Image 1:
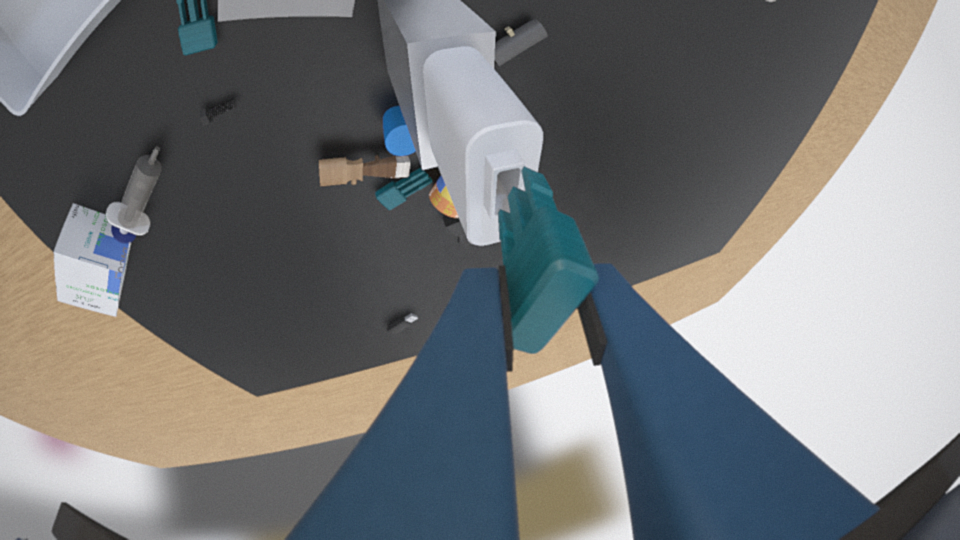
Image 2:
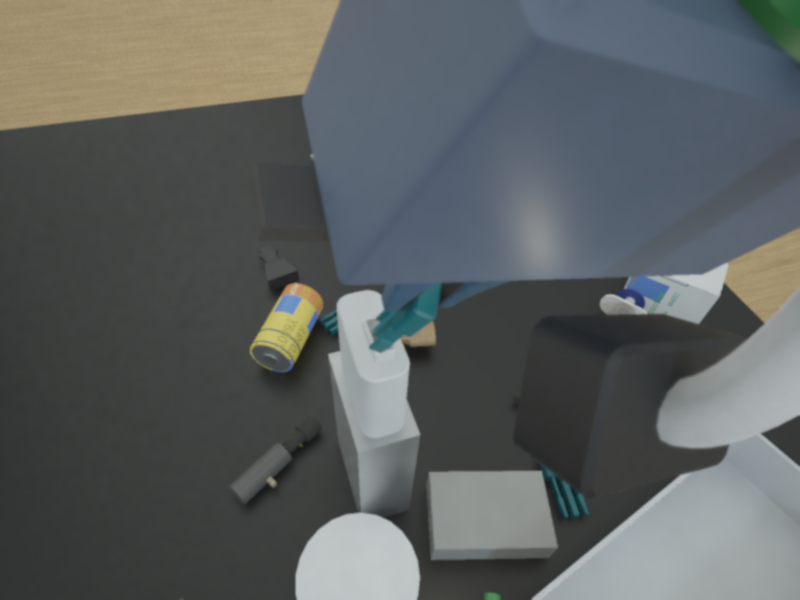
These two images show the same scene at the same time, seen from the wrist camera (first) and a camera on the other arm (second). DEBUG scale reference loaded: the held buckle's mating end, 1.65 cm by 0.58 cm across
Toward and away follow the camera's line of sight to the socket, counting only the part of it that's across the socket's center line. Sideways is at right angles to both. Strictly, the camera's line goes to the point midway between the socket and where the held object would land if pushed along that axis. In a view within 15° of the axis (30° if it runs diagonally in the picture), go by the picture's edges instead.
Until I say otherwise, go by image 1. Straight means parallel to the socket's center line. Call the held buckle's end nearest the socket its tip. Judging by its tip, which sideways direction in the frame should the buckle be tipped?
Left
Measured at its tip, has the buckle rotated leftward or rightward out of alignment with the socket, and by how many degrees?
Rightward, 7.6°
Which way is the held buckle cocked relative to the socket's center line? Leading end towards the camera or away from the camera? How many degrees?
26.1 deg away
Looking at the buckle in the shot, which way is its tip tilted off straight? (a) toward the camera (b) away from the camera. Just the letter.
b
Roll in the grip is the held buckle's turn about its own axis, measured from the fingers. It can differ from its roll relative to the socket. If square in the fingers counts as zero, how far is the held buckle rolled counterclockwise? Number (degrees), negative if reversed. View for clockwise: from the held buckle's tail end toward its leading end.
-26.6
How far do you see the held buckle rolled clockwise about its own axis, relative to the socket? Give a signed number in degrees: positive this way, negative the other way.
+27.2
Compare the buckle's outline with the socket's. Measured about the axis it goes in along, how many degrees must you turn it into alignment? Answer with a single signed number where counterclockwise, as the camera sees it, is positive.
+27.2 degrees
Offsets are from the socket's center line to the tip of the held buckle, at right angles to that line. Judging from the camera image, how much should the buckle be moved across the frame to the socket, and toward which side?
3 mm toward the left
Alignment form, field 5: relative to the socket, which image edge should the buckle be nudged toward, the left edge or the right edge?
Left edge
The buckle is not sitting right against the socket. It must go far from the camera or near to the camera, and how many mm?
Far from the camera, by 3 mm.
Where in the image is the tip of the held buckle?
(520, 194)
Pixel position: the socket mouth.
(507, 193)
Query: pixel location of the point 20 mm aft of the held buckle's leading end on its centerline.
(530, 236)
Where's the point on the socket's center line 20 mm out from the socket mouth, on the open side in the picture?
(537, 250)
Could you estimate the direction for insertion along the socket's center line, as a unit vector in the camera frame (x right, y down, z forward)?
[-0.33, -0.80, 0.50]
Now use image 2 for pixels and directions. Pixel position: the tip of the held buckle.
(378, 334)
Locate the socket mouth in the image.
(378, 334)
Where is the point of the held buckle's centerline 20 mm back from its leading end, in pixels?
(400, 316)
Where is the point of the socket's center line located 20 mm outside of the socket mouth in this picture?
(379, 302)
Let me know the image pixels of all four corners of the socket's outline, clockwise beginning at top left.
(365, 320), (379, 316), (392, 348), (377, 352)
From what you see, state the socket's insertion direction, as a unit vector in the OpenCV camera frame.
[-0.04, 0.66, 0.75]
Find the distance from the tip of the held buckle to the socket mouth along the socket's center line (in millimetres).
5
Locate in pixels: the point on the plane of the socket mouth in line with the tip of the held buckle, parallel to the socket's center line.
(378, 342)
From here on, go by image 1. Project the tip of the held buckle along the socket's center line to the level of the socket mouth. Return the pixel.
(512, 181)
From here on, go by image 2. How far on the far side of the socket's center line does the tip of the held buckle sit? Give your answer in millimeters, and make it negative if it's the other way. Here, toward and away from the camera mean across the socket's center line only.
-4
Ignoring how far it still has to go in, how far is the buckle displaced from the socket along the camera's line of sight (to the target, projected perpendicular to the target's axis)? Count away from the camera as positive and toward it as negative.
-4 mm
